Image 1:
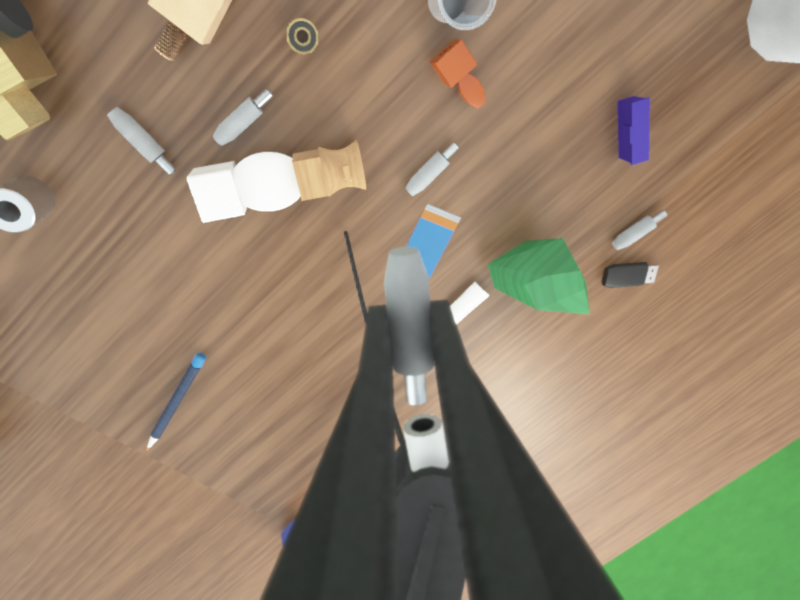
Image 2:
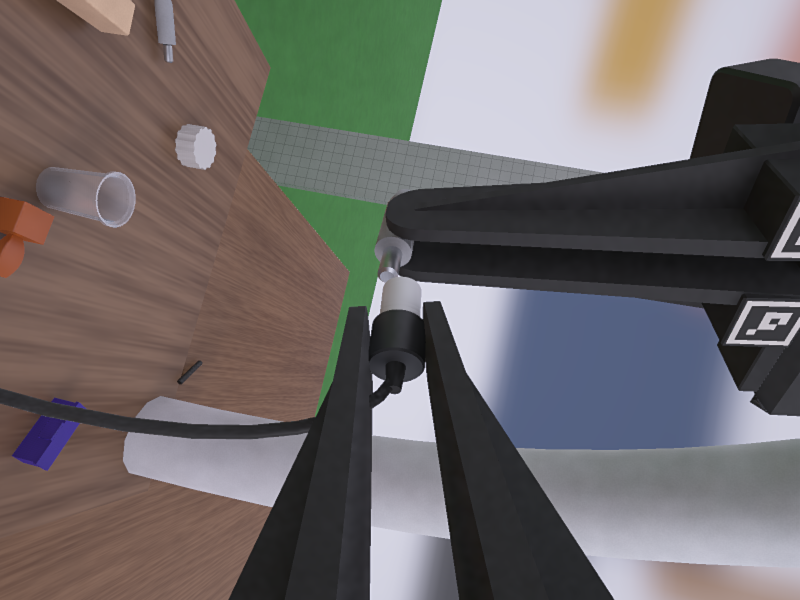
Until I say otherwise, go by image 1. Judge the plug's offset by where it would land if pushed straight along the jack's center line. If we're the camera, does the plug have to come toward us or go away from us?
toward us
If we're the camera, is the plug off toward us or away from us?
away from us
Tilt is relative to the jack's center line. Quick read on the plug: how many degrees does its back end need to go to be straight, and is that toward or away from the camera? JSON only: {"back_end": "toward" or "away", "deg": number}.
{"back_end": "away", "deg": 4}
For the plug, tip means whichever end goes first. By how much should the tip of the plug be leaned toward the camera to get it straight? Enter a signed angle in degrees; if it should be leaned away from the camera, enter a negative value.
4°
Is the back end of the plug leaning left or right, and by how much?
Right, 4°
